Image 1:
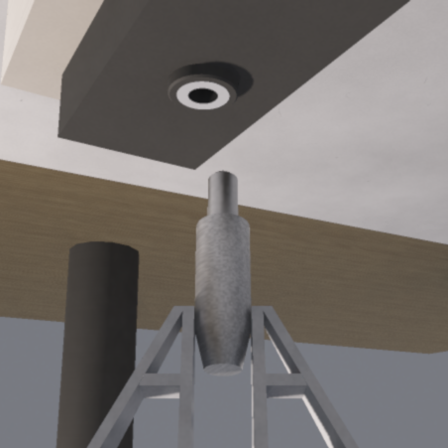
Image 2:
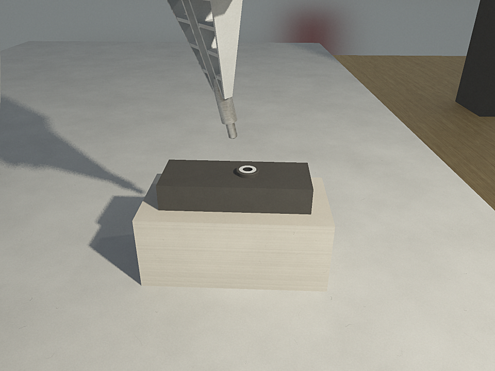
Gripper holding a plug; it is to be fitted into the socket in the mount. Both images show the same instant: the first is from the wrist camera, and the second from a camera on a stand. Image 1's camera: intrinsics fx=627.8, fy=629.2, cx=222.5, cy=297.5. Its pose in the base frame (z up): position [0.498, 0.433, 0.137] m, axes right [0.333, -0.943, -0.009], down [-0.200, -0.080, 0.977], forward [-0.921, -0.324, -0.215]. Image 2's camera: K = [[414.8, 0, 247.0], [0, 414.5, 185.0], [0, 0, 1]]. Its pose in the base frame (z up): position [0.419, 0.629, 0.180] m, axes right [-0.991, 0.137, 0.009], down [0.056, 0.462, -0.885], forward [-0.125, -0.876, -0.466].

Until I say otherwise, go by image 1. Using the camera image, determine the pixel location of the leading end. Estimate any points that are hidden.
(223, 176)
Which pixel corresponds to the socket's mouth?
(203, 95)
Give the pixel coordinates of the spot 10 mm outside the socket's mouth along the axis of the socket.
(202, 140)
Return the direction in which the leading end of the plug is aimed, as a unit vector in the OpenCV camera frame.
[0.00, -0.91, 0.42]
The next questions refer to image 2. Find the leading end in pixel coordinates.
(233, 137)
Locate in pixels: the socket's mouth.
(247, 169)
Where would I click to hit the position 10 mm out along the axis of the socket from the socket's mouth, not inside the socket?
(247, 154)
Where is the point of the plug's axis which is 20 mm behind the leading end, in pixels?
(226, 106)
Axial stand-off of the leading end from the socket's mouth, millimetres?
21.0 mm
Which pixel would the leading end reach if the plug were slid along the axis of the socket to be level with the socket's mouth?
(233, 169)
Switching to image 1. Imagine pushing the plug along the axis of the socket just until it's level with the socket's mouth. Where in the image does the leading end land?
(223, 75)
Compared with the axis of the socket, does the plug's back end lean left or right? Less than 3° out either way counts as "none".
none
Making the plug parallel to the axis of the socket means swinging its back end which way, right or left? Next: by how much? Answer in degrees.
left, 0.2°
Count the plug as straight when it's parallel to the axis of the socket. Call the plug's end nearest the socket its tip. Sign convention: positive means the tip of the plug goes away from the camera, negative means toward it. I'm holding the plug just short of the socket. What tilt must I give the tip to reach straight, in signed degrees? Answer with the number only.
-12.7
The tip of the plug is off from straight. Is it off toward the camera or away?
away
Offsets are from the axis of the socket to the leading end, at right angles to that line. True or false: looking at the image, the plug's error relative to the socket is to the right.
True
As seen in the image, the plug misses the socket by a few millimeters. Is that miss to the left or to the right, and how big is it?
To the right, 4.1 mm
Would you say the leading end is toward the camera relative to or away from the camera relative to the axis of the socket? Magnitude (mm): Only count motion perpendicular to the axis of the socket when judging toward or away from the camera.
toward, 7.7 mm
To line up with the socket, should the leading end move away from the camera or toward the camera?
away
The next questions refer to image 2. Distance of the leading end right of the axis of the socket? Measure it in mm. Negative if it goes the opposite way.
-8.7
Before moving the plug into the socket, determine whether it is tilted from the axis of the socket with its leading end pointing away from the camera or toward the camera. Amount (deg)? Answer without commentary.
away, 5.3°
